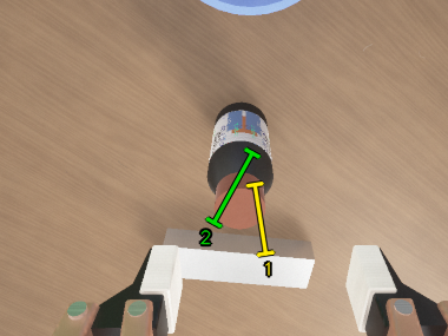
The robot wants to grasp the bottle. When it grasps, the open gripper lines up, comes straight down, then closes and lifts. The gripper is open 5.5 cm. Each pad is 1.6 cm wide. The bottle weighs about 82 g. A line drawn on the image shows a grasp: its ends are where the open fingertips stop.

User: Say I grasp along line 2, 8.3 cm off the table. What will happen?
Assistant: It's held firmly, and lifts cleanly.
